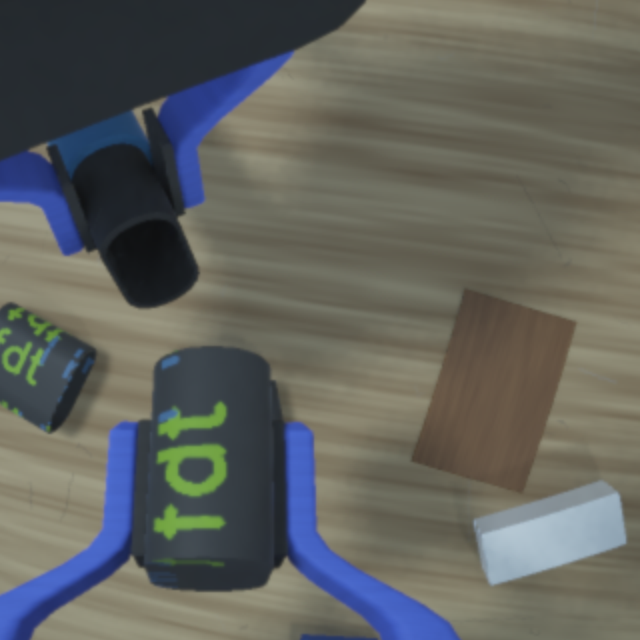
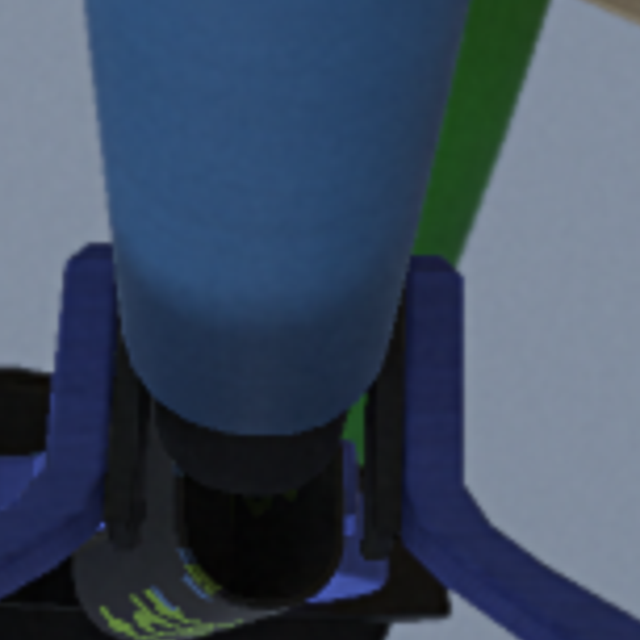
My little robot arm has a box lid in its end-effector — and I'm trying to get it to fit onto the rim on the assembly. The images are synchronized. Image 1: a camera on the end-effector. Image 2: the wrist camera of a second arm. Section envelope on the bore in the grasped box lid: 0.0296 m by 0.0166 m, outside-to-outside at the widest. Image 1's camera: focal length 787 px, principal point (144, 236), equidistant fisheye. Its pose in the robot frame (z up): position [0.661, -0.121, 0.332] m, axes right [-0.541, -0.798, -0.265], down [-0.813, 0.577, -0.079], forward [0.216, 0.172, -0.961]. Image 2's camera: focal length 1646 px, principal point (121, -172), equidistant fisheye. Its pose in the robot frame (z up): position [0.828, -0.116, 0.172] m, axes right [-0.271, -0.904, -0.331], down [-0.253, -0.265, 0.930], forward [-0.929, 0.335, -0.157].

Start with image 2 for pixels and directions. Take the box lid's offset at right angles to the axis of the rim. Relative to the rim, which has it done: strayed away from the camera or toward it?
toward
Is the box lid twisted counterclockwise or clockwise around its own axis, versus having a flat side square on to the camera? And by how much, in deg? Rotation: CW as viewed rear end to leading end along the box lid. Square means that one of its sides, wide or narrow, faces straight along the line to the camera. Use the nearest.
Counterclockwise, 29 degrees
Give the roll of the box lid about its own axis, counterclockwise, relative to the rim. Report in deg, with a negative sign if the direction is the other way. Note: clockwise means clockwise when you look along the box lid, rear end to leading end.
-12
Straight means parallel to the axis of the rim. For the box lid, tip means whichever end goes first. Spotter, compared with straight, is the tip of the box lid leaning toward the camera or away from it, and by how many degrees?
Toward the camera, 3°
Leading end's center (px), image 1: (212, 387)
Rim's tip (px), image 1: (152, 264)
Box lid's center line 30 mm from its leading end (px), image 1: (209, 563)
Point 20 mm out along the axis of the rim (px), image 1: (189, 346)
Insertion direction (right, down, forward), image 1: [-0.32, -0.71, 0.63]
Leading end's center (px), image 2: (260, 457)
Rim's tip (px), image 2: (264, 334)
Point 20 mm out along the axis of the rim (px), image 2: (257, 413)
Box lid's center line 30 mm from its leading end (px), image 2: (156, 511)
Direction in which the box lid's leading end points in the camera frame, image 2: [0.33, -0.54, -0.78]
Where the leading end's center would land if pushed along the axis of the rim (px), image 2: (270, 348)
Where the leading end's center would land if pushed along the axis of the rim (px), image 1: (154, 259)
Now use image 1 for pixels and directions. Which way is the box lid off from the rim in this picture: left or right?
right
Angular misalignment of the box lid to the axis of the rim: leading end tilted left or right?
Right
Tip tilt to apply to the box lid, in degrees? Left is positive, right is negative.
+23°
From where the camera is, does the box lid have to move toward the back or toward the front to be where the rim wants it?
back
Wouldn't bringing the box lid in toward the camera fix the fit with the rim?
No
